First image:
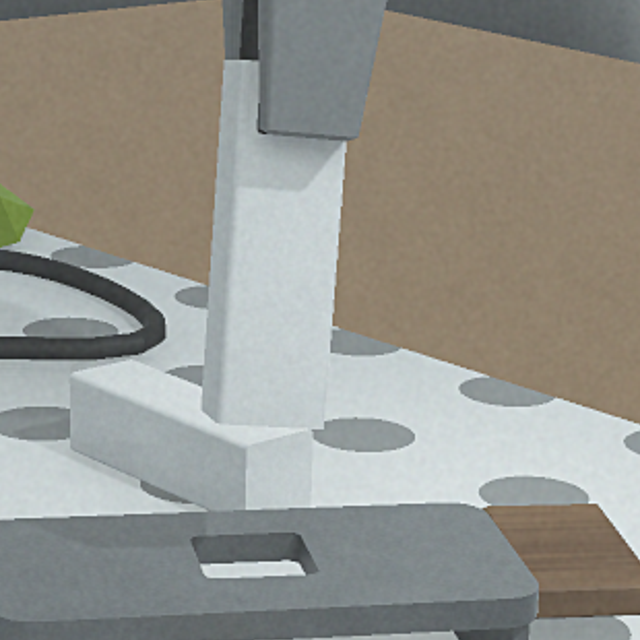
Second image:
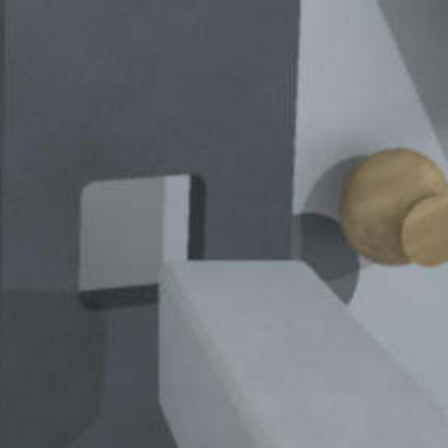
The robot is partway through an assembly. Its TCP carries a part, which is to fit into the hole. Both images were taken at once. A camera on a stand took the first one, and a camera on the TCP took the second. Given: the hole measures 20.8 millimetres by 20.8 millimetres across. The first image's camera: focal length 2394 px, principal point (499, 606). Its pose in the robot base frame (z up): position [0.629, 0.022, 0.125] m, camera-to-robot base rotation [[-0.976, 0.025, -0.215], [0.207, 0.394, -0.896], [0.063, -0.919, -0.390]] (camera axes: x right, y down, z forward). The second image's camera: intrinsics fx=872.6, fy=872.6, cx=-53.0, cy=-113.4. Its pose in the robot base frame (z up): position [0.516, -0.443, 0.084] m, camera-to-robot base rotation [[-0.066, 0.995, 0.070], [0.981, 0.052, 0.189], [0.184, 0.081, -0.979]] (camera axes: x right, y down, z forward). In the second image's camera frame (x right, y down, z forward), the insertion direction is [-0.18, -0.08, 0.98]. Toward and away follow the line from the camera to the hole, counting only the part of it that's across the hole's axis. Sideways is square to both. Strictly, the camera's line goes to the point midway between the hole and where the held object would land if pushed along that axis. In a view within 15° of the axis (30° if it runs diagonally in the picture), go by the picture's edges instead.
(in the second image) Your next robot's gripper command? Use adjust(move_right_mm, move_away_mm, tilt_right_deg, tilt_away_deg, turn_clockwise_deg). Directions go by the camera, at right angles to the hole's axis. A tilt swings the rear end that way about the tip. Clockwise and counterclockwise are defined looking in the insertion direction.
adjust(-1.2, -0.2, 5, 10, 0)
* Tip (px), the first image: (261, 419)
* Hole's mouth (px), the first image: (253, 554)
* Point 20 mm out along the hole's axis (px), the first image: (256, 451)
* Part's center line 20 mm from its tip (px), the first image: (269, 307)
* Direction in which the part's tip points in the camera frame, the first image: [-0.09, 0.98, 0.20]
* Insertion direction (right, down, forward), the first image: [-0.06, 0.92, 0.39]
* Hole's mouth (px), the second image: (143, 242)
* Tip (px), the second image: (234, 336)
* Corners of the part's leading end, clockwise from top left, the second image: (159, 261), (310, 261), (310, 411), (159, 411)
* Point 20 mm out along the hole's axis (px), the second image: (203, 313)
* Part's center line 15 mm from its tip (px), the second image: (279, 406)
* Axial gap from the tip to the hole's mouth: 26.5 mm
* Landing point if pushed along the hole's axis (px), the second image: (149, 237)
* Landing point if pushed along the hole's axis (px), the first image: (258, 556)
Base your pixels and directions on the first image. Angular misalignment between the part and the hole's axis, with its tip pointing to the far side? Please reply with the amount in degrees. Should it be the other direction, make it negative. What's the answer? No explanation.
-11
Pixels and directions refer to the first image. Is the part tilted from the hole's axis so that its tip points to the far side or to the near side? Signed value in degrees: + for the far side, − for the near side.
-11
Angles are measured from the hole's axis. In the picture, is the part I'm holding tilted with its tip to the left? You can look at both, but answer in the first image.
Yes
